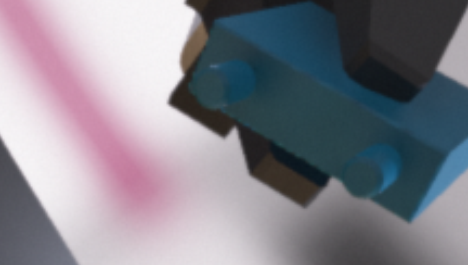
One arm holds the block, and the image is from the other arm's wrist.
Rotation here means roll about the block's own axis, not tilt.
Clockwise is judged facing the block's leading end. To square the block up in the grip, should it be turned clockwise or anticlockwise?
clockwise
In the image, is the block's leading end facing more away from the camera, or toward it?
toward
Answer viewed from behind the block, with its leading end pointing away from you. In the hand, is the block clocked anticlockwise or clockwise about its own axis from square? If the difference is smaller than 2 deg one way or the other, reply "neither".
clockwise
